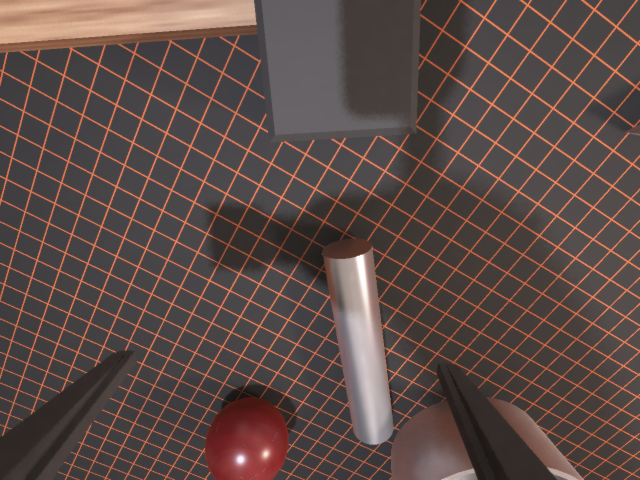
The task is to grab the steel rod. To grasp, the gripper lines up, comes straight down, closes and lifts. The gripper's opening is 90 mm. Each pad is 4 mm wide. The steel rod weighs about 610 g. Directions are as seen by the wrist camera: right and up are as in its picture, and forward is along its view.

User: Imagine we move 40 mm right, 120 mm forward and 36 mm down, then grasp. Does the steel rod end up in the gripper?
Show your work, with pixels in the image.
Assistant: Open fingertips: (296, 351) and (439, 357)
Their height above the table: 10 mm
Way in: clear.
The fingers overlap it by 17 mm from their tips.
Width at the pads: 28 mm
Once gripped, the pads press on it about 10° from head-on.
Weight: about 610 g
Center of mass: (361, 346), 9 mm horizontally from the middle of where it's gripped
The pads can hold that.
Answer: Yes

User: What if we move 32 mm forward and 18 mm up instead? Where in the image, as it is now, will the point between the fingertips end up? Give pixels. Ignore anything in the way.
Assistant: (293, 287)

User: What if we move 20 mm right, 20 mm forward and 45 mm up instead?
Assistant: (348, 215)

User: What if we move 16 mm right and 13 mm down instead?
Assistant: (337, 403)

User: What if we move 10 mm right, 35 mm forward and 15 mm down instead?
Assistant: (319, 369)
